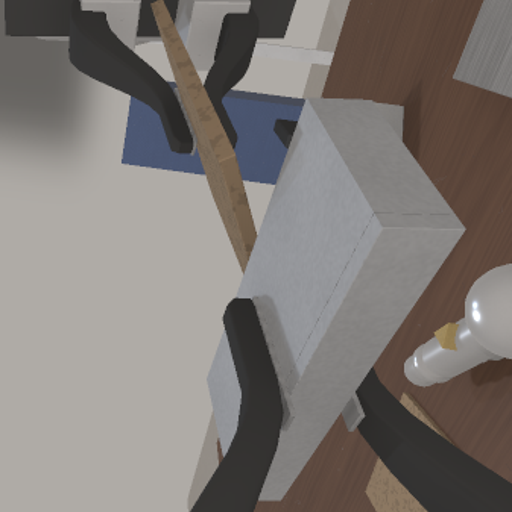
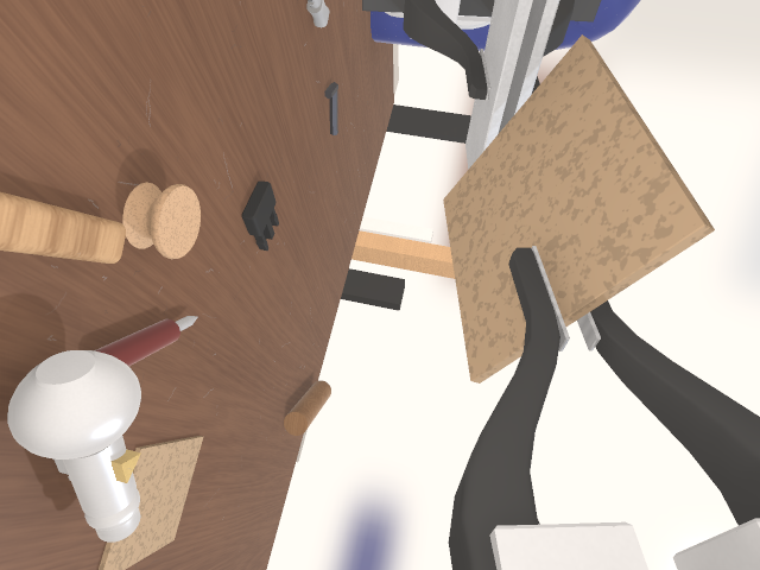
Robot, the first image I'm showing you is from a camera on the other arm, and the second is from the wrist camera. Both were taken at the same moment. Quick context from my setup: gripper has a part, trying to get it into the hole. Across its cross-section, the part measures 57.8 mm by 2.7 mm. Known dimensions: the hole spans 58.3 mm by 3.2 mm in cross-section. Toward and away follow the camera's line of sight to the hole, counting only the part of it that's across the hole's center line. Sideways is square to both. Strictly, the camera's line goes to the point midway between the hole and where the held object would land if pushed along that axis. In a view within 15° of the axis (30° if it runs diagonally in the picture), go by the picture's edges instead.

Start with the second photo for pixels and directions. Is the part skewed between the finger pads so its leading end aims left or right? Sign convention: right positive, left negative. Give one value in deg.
1
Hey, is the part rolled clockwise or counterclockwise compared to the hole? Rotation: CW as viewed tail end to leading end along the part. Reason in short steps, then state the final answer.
Across its leading end, its midline runs from (446, 200) to (586, 37)
Matched to the hole, that would run from (484, 208) to (535, 21)
So it's rolled about 27° clockwise
Answer: clockwise
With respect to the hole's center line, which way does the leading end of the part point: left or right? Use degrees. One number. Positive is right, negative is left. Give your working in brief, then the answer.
Leading end at (505, 131)
50 mm back along its center line: (548, 265)
If it were straight, that would be at (535, 265)
The difference has a component of 13.4 px right
At about 4.93 px/mm, that's 13.4 / 4.93 = 2.7 mm
Its tail end leans asin(2.7 / 50) = 3° that way, so its leading end points left
Answer: -3
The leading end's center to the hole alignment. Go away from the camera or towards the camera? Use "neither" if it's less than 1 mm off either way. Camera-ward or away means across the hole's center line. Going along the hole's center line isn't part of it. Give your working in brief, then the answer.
The second photo: leading end at (505, 131), hole at (510, 109)
The first photo: leading end at (260, 278), hole at (270, 269)
Let g be the gap along the axis, d the offset away from the second photo's camera, and s the offset to the right in the second photo
s ≈ -2.4 mm
In the second photo it looks 5.1 mm out along the axis: 0.54 g + 0.84 d + 0.01 s = 5.1
In the first photo it looks -1.0 mm out along the axis: 0.71 g - 0.4 d + 0.57 s = -1.0
Solving: g = 2.9 mm, d = 4.2 mm
Answer: towards
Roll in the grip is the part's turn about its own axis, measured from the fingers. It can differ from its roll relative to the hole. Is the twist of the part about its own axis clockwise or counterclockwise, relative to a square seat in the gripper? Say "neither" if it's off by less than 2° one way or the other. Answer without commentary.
clockwise
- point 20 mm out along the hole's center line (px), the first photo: (246, 203)
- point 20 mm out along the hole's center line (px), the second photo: (520, 153)
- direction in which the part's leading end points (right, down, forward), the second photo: [-0.01, -0.78, 0.62]
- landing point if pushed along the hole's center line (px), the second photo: (504, 125)
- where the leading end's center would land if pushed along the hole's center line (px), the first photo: (264, 288)
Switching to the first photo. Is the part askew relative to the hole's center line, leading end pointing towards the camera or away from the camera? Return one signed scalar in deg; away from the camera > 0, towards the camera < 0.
2
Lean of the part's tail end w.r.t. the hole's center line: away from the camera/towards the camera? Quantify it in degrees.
2° towards
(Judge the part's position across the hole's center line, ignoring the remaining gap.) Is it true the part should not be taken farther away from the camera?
Yes
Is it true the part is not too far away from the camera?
No
